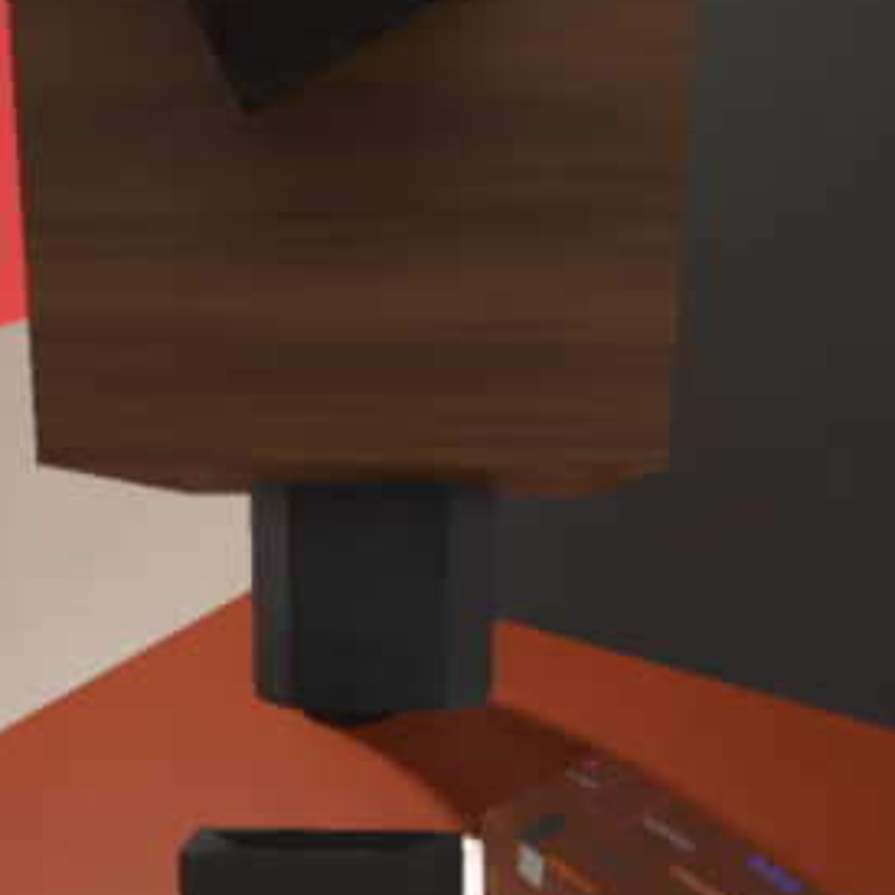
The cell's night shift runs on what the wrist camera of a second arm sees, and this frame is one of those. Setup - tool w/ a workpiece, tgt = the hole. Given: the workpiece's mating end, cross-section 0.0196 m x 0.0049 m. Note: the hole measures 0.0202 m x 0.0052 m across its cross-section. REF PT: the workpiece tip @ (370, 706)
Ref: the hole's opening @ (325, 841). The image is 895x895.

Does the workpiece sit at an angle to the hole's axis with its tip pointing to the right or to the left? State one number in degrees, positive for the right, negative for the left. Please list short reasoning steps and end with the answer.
Tip at (370, 706)
30 mm back along its center line: (371, 304)
If it were straight, that would be at (371, 304)
The difference has a component of 0.0 px to the left
At about 13.55 px/mm, that's 0.0 / 13.55 = 0.0 mm
Its back end leans asin(0.0 / 30) = 0° that way
=> 0
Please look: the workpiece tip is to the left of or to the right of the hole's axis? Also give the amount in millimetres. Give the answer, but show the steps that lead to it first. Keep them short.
Tip at (370, 706), hole at (325, 841)
Gap along the axis ≈ 11.2 mm
Pushed straight in, it lands at (370, 841)
Its miss has a component of 44.4 px to the right
Scale that way ≈ 12.2 px/mm
Offset = 44.4 / 12.2 = 3.6 mm
=> Right, 3.6 mm
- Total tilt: 0 degrees
